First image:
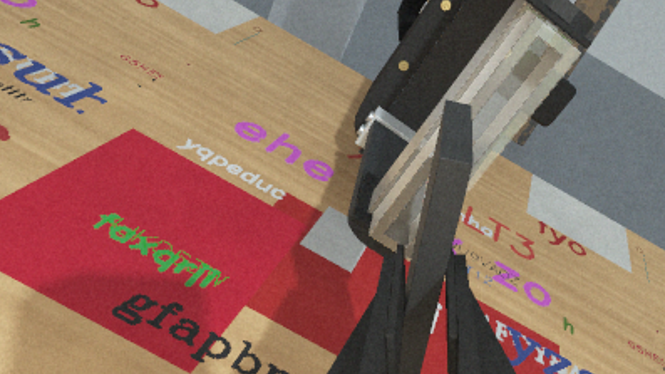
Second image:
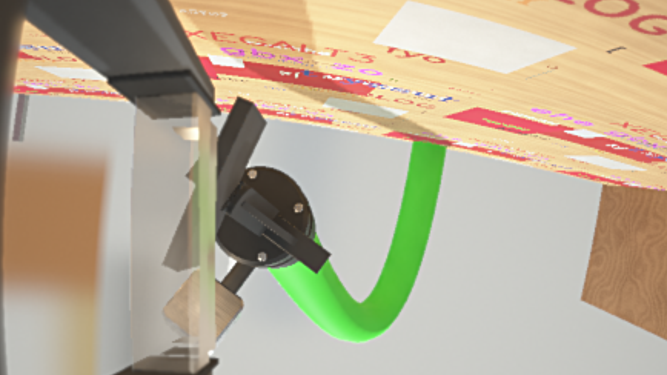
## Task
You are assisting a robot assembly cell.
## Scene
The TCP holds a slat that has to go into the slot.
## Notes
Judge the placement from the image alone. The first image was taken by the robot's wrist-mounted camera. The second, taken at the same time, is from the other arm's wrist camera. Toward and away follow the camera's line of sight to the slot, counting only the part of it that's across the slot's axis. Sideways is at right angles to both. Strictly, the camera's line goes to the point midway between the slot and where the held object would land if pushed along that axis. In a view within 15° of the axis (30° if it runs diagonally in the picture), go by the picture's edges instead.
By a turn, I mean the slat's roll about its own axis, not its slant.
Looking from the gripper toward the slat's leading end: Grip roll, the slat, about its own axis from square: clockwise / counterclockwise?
Clockwise
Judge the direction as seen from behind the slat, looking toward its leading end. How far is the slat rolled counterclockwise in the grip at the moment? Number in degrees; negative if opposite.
-11.7
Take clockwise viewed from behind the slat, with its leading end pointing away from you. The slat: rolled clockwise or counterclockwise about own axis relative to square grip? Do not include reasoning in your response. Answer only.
Clockwise
